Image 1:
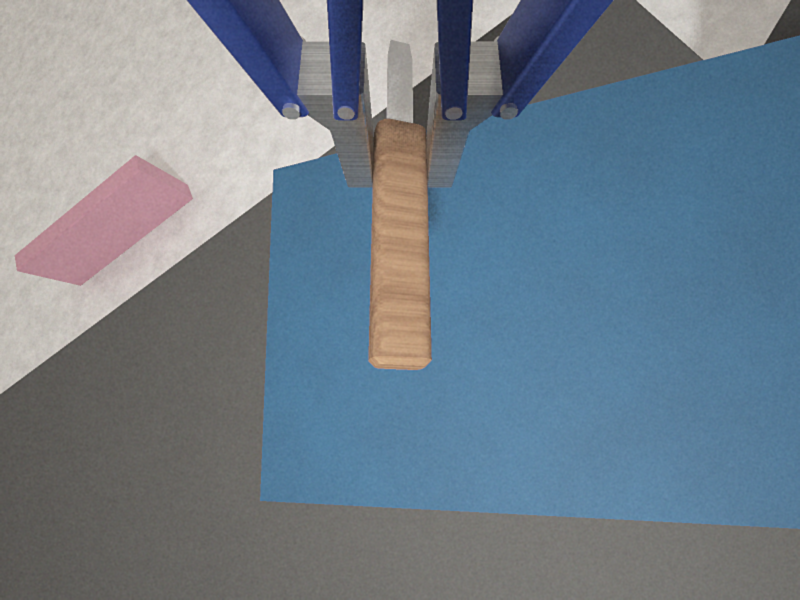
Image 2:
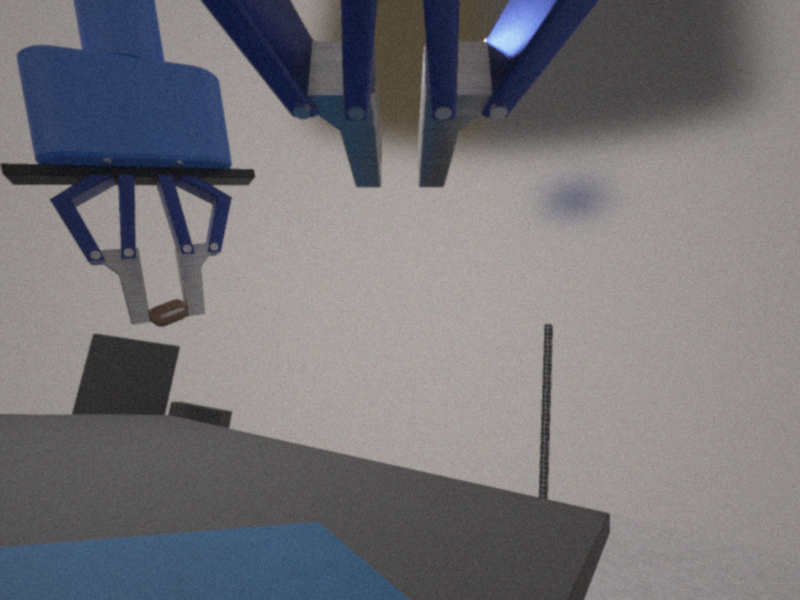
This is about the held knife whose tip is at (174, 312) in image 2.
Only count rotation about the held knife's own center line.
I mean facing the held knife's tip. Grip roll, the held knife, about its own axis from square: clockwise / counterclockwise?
Counterclockwise
